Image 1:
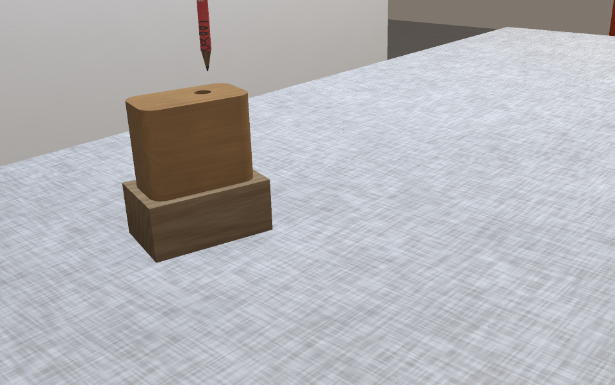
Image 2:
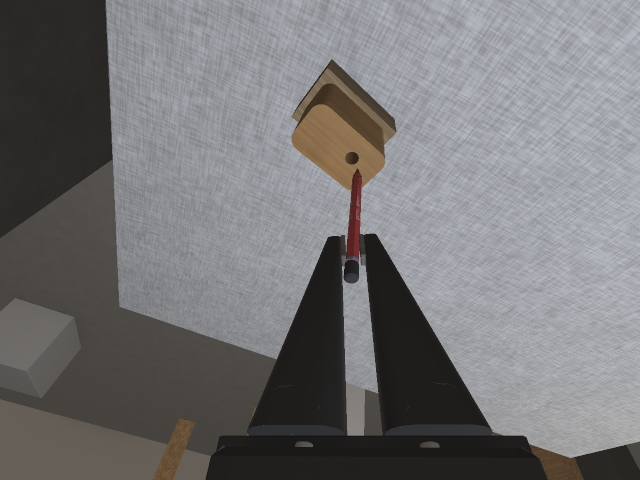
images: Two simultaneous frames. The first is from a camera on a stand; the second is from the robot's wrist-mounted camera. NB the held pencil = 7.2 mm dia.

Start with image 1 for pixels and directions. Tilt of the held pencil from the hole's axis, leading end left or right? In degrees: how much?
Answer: 1 deg left
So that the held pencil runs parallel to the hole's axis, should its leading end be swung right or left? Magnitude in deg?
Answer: 1 deg right
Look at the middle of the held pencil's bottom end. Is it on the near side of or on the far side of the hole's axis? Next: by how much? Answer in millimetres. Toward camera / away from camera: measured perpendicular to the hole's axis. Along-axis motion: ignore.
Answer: 3.4 mm to the far side
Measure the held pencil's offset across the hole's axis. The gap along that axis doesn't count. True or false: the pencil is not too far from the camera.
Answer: False
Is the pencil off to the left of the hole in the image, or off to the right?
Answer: It's off to the right.
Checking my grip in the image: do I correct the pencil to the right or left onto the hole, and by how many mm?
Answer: Left, 4.3 mm
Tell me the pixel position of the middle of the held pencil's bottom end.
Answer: (207, 71)
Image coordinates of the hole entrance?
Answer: (202, 92)
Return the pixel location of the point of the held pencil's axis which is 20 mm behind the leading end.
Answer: (205, 38)
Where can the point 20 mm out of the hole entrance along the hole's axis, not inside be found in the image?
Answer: (199, 60)
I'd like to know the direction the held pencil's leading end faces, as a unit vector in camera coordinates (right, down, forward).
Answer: [0.02, 0.93, 0.37]
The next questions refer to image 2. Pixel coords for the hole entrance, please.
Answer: (351, 158)
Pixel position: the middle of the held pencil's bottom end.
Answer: (357, 168)
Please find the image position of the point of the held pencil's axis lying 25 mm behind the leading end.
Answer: (356, 186)
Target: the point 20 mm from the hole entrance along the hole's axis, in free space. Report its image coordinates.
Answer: (350, 170)
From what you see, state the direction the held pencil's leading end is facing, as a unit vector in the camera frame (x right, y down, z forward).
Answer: [0.12, -0.65, 0.75]
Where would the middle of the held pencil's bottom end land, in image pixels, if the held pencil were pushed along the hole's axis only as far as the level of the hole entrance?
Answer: (358, 161)
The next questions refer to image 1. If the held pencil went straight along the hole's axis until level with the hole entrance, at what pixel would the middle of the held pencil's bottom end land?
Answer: (209, 90)
